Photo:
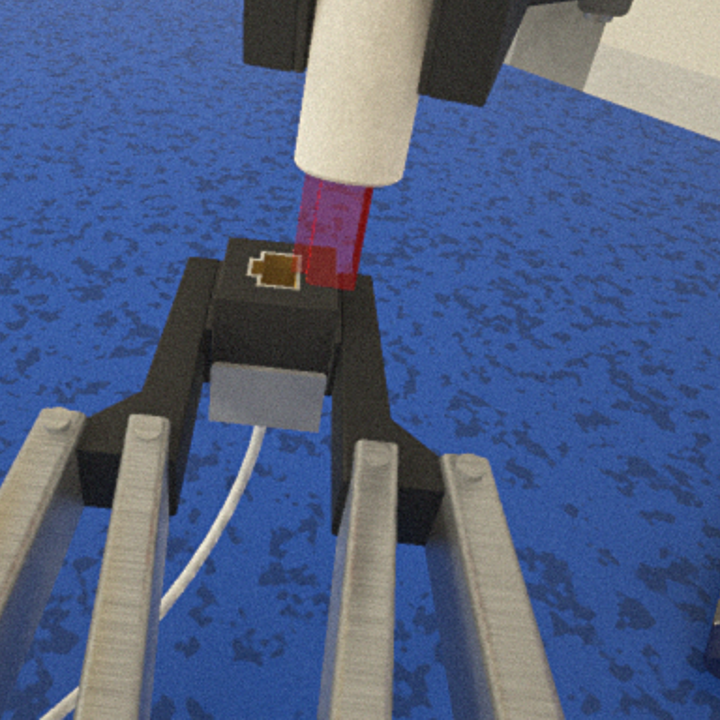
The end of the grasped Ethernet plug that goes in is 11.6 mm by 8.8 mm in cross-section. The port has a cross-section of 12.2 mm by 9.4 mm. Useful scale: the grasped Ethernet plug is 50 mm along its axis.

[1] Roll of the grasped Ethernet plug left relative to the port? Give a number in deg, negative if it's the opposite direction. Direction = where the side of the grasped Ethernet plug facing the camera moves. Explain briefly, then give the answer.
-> Across its tip, its midline runs from (299, 266) to (360, 275)
Matched to the port, that would run from (299, 267) to (360, 275)
So it's rolled about 2° left
Answer: 2
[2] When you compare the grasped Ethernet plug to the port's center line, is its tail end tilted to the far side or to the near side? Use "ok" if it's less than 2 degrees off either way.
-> Far side
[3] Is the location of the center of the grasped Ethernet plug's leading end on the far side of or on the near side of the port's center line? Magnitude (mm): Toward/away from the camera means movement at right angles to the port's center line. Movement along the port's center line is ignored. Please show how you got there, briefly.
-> Tip at (329, 271), port at (279, 270)
Gap along the axis ≈ 25.0 mm
Pushed straight in, it lands at (310, 402)
Its miss has a component of 125.6 px to the near side
Scale that way ≈ 3.21 px/mm
Offset = 125.6 / 3.21 = 39.1 mm
Answer: Near side, 39.1 mm
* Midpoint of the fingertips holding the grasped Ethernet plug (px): (365, 21)
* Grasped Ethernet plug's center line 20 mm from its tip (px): (354, 133)
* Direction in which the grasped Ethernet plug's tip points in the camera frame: [-0.11, 0.91, 0.41]
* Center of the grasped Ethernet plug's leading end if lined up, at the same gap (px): (291, 158)
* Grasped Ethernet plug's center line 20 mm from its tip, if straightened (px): (349, 139)
